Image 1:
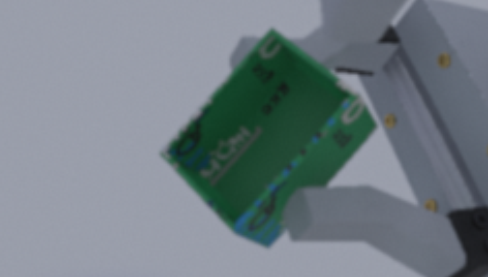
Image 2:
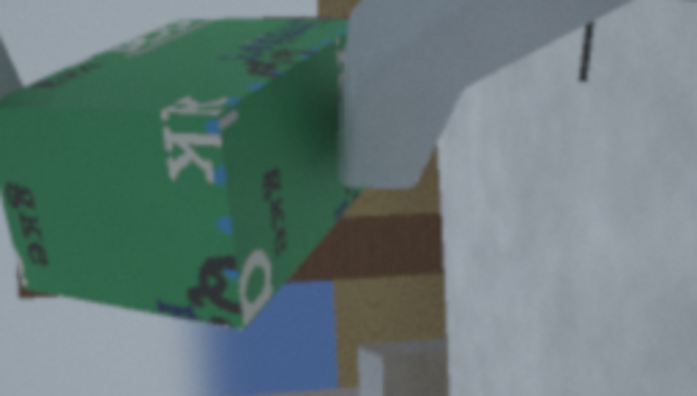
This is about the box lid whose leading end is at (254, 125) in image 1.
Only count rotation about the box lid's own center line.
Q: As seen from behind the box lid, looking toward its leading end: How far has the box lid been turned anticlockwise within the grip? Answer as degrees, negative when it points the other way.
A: -24

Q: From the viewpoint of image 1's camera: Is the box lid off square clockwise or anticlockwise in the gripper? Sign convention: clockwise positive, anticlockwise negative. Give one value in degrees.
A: -24
